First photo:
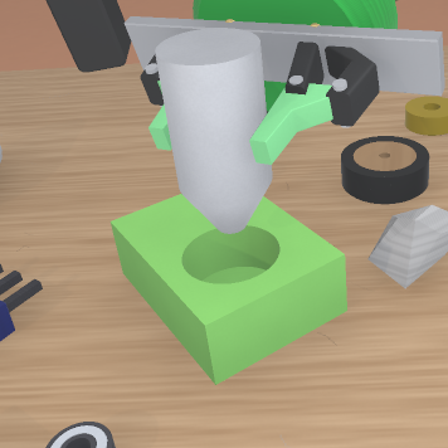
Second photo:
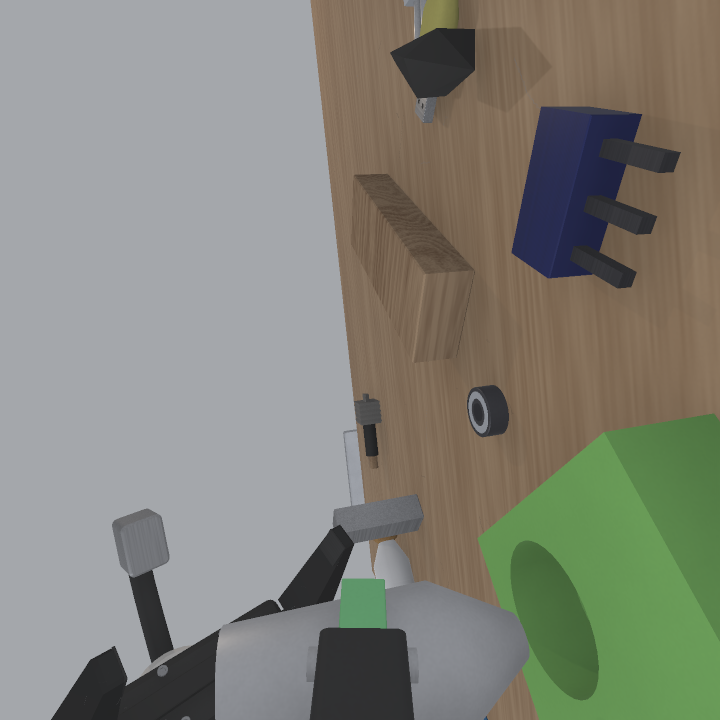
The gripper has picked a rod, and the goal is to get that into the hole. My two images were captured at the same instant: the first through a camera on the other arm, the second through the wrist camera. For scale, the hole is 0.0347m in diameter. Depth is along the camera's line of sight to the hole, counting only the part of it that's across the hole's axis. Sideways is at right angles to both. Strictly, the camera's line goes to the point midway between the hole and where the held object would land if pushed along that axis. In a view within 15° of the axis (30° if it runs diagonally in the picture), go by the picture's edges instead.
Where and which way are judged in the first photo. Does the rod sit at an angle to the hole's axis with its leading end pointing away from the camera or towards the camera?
Away
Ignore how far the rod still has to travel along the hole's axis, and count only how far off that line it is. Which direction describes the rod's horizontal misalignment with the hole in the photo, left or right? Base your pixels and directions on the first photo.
Right
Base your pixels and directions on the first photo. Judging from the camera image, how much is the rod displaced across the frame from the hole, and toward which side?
2 mm toward the right
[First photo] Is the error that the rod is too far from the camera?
Yes
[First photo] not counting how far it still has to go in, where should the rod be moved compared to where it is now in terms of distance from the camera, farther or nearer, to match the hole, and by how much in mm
nearer, 2 mm
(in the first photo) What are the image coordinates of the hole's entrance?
(231,252)
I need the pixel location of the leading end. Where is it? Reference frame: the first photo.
(231,225)
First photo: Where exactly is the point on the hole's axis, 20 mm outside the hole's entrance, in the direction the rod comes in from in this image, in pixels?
(224,204)
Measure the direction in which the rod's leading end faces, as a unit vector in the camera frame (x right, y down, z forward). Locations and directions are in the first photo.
[0.05, 0.86, 0.51]
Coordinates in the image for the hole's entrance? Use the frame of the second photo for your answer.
(548,615)
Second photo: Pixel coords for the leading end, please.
(517,635)
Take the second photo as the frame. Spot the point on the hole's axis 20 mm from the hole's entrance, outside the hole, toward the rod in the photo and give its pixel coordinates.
(472,634)
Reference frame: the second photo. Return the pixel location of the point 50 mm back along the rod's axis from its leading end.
(305,689)
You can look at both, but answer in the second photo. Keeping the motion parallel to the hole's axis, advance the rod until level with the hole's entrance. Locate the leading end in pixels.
(555,625)
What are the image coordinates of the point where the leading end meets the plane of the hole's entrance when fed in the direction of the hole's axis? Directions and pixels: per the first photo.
(235,248)
